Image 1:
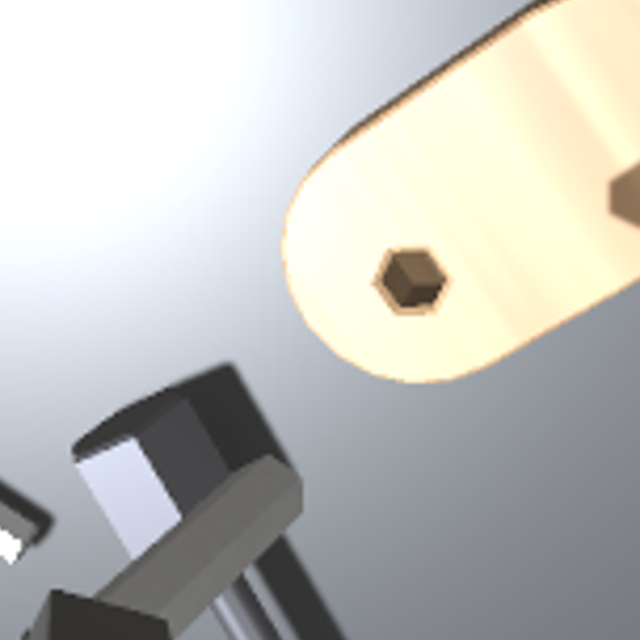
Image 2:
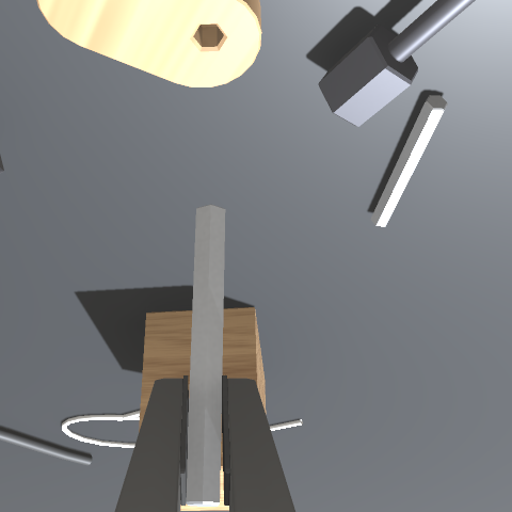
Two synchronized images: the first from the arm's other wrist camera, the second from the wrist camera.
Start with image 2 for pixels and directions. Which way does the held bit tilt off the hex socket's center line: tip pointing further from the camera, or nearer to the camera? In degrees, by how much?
nearer, 7.1 degrees

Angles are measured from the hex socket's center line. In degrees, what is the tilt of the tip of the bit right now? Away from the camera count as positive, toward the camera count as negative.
-7.1°

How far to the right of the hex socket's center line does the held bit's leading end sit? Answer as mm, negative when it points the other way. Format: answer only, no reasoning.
1

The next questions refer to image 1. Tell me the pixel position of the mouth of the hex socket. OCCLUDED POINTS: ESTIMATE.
x=411, y=281

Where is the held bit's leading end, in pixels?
x=272, y=489

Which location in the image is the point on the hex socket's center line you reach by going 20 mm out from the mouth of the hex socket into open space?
x=349, y=376

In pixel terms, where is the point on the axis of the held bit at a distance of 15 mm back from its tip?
x=169, y=585

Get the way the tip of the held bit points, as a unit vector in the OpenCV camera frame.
[0.48, -0.34, 0.81]

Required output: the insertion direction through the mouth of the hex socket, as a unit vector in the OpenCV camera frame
[0.39, -0.41, 0.82]

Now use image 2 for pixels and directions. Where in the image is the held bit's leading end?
x=210, y=211

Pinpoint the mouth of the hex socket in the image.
x=208, y=37

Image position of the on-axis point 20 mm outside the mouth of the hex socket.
x=207, y=122

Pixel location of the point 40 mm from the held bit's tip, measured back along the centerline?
x=202, y=491

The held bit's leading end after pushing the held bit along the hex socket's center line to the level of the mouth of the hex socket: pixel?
x=212, y=39

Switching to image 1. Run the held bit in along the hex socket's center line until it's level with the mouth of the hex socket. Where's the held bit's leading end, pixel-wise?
x=405, y=286

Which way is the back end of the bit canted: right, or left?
It's canted left.

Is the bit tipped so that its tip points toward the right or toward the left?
Its tip points toward the right.

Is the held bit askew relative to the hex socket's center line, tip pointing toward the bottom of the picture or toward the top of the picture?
down

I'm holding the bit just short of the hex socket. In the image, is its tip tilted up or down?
Down
